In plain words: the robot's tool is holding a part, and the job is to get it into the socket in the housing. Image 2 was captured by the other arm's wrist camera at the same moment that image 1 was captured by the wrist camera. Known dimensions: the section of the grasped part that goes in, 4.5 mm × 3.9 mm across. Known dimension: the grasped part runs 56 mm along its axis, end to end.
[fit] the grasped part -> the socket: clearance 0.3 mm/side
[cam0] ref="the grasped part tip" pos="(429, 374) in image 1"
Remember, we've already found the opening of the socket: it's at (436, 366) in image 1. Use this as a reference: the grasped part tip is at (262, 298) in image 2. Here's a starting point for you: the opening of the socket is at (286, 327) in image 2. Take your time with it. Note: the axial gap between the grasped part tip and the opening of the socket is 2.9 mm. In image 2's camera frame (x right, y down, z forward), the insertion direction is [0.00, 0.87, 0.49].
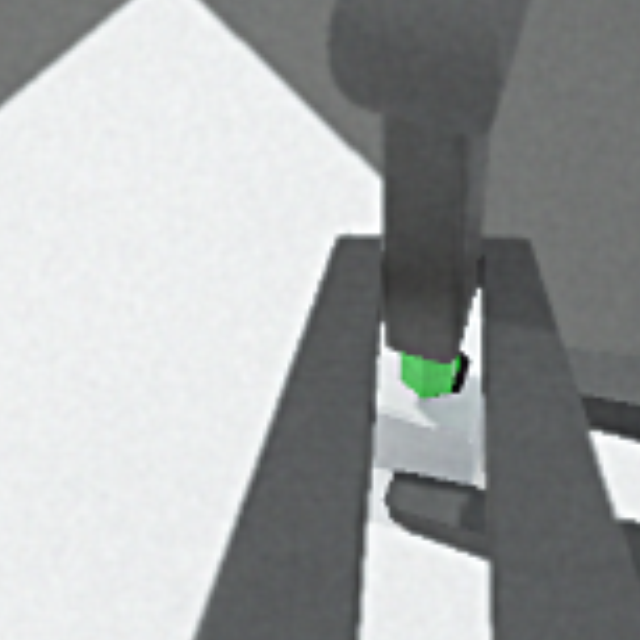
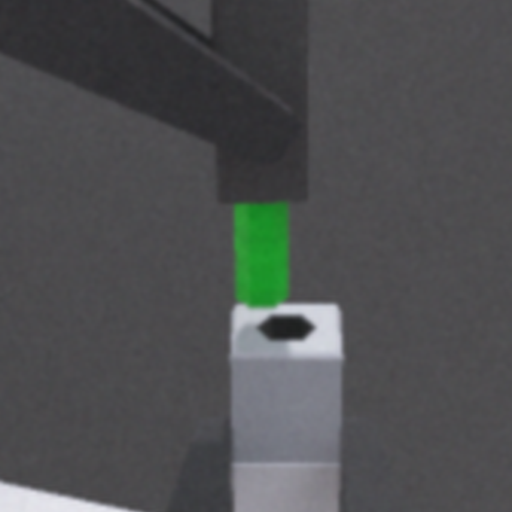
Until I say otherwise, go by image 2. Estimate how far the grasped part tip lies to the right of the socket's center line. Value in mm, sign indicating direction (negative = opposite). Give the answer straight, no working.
-2
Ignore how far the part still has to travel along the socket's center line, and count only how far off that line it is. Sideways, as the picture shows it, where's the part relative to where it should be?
Too far left
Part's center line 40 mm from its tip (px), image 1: (439, 73)
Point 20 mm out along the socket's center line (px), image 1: (441, 239)
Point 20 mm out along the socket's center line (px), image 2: (286, 114)
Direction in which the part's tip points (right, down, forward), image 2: [0.00, 0.87, 0.49]
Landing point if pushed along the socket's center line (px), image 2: (262, 327)
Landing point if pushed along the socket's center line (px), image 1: (428, 391)
